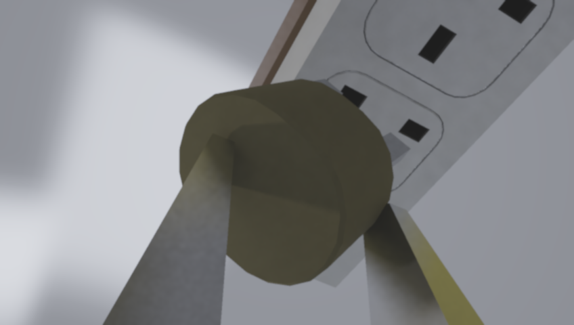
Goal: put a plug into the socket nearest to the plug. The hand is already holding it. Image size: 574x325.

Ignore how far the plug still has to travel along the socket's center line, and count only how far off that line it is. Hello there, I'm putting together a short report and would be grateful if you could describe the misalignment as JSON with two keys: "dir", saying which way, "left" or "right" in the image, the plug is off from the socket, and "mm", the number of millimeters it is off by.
{"dir": "left", "mm": 6}
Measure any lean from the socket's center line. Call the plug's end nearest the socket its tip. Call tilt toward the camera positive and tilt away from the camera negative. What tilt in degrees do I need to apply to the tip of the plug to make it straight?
+24°
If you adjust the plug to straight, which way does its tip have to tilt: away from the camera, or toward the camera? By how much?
Toward the camera, 24 degrees
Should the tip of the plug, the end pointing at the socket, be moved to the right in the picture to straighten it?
No
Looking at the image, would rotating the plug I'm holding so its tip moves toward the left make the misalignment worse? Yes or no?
No
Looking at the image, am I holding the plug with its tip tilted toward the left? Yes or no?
No
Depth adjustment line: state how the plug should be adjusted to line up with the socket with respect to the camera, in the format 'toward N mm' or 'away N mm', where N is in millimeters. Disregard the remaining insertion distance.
away 8 mm
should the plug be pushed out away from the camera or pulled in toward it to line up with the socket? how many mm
pushed out away from the camera, 8 mm
